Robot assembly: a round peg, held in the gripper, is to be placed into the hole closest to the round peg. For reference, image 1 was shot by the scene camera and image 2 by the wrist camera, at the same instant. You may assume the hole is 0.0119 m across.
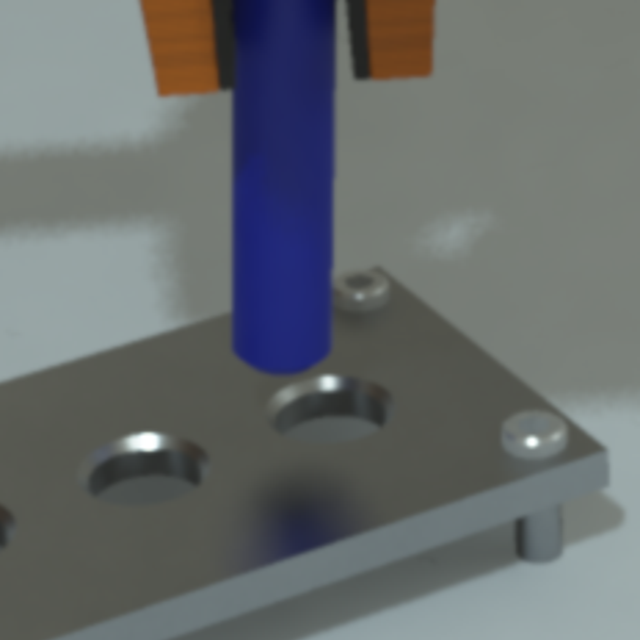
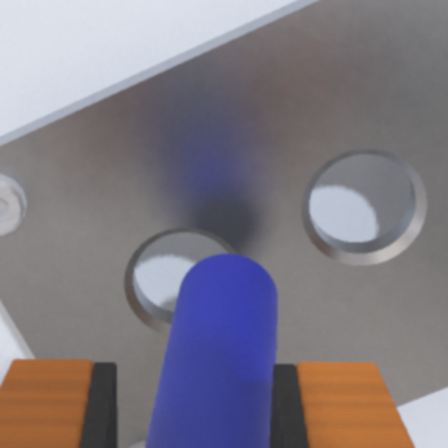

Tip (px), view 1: (281, 357)
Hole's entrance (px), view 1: (330, 409)
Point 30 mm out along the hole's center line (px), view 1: (310, 153)
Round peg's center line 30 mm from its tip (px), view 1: (283, 94)
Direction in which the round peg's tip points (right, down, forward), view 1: [0.00, 0.91, 0.41]
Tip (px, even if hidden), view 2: (228, 293)
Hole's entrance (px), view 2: (185, 284)
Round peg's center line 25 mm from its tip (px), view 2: (213, 420)
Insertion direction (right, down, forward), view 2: [-0.02, -0.41, 0.91]
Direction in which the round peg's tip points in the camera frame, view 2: [0.06, -0.41, 0.91]
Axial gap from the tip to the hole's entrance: 8.3 mm
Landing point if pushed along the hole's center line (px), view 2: (227, 261)
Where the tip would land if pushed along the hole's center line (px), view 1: (287, 426)
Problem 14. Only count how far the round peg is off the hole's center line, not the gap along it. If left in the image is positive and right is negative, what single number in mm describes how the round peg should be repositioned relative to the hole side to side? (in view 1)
-4.7 mm
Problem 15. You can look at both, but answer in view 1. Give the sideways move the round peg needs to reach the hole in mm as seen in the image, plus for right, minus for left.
+4.7 mm
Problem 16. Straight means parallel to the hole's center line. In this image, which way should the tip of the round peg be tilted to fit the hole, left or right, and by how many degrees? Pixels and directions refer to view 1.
Right, 5 degrees
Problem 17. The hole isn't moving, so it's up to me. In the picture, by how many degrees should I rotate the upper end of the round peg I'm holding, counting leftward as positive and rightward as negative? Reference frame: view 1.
5°
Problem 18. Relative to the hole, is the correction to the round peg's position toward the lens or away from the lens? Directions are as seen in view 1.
Away from the lens
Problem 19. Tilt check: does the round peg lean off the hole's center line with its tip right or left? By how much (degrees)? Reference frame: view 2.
Right, 5°
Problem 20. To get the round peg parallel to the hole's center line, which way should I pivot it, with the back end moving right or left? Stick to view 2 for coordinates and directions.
Right
